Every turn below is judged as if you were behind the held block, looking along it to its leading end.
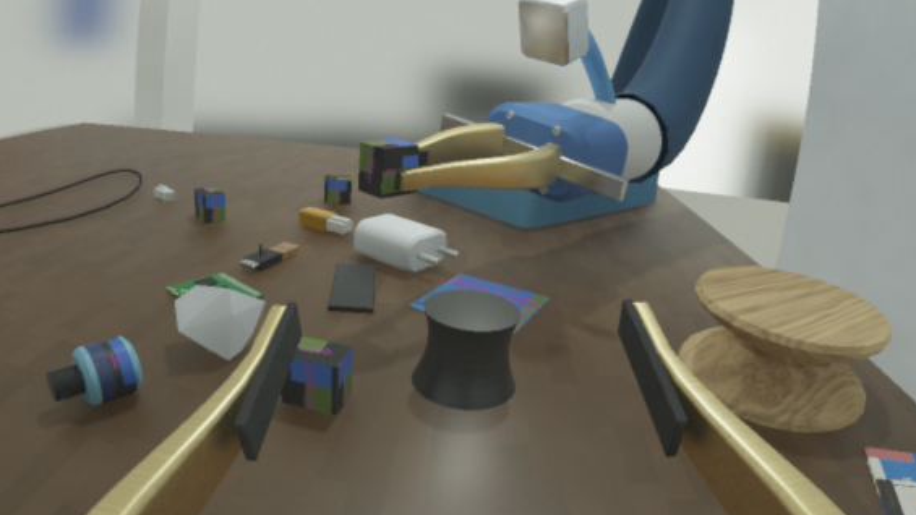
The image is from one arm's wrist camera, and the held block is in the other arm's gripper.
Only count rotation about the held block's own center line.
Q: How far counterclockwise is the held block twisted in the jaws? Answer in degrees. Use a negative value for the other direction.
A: -5.9
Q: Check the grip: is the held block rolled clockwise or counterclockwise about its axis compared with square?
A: clockwise
